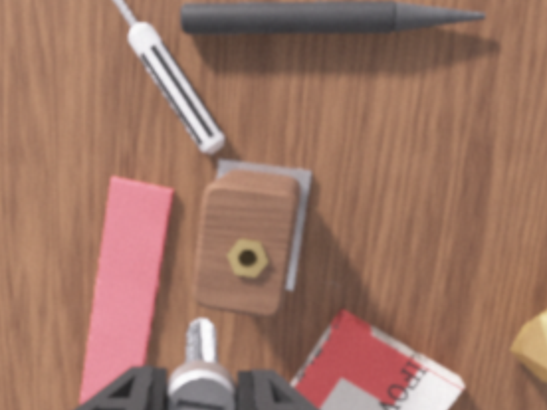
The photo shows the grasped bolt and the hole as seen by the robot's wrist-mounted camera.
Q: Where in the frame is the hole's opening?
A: [247, 258]
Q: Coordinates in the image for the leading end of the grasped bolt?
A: [201, 332]
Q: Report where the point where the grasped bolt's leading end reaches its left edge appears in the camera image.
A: [187, 332]
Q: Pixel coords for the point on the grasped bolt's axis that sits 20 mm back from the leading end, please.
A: [201, 371]
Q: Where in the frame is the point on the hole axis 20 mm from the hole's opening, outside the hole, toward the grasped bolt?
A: [240, 274]
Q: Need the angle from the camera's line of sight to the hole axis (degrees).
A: 15°
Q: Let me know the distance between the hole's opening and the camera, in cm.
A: 19.1 cm
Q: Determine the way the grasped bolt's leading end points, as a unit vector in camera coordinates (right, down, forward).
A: [-0.01, -0.21, 0.98]
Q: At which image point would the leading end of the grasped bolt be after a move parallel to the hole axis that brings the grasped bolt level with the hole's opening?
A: [240, 257]
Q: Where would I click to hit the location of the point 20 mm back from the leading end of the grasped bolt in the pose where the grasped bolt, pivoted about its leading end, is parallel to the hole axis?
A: [181, 371]
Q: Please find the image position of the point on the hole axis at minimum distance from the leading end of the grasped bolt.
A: [212, 333]
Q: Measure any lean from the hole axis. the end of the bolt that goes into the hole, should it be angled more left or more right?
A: right
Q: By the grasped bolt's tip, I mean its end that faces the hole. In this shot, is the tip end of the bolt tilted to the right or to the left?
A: It's tilted to the left.
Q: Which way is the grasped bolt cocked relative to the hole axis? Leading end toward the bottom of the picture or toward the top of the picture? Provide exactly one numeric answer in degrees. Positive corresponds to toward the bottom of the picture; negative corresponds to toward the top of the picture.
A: 1
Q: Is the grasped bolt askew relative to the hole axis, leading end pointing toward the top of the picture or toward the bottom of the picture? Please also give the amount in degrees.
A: down, 1°
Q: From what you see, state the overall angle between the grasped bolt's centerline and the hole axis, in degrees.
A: 10°
